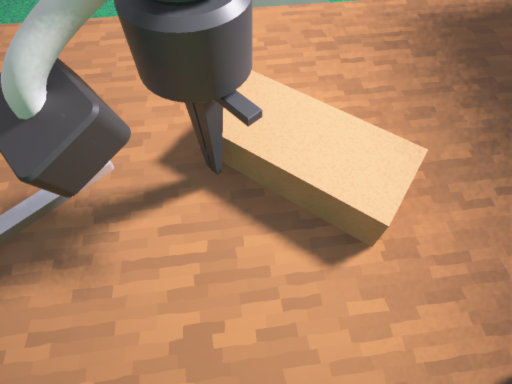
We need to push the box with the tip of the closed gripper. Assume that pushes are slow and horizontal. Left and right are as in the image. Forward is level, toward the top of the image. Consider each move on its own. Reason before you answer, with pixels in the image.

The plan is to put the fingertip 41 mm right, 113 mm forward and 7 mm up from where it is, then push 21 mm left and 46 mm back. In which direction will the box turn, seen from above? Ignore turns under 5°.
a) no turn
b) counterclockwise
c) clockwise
Center of mass: (304, 149)
Path: (264, 70) to (241, 103)
Looking along the push, its line passes 68 mm right of the center of mass.
Pushing on the right turns it counterclockwise.
Answer: b

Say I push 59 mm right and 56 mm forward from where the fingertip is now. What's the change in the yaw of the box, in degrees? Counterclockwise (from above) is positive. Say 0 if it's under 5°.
Center of mass: (304, 149)
Path: (214, 169) to (284, 119)
Looking along the push, its line passes 38 mm left of the center of mass.
Pushing on the left turns it clockwise.
Answer: -36

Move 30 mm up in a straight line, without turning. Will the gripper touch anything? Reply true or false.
Path of the gripper's tip: (214, 169) to (210, 145)
Height above the table: 11 mm to 41 mm
Nothing is in the way.
Answer: false

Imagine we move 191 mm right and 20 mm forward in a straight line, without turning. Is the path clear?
Path of the gripper's tip: (214, 169) to (444, 151)
Height above the table: 11 mm to 11 mm
After 18 mm, a finger hits the box at (231, 141).
Answer: No.

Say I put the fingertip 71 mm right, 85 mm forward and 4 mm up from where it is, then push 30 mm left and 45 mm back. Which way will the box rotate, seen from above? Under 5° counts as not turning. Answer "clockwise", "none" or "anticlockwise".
Center of mass: (304, 149)
Path: (296, 93) to (264, 129)
Looking along the push, its line passes 40 mm right of the center of mass.
Pushing on the right turns it counterclockwise.
Answer: anticlockwise
